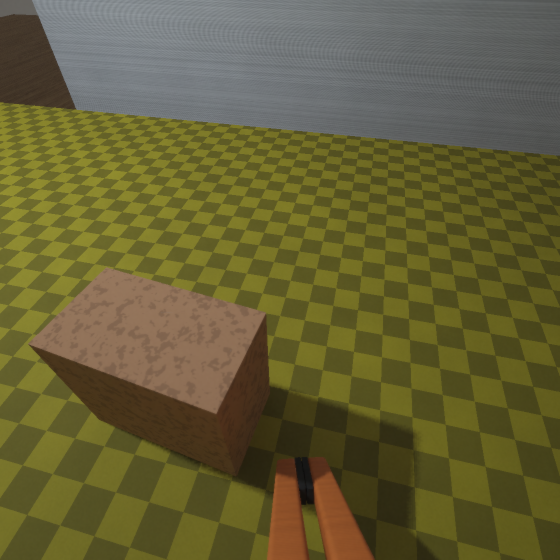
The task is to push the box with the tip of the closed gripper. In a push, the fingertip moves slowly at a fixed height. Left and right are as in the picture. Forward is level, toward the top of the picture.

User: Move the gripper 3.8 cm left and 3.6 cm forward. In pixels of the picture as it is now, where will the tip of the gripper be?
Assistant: [216, 378]

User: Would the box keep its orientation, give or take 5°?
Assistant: No
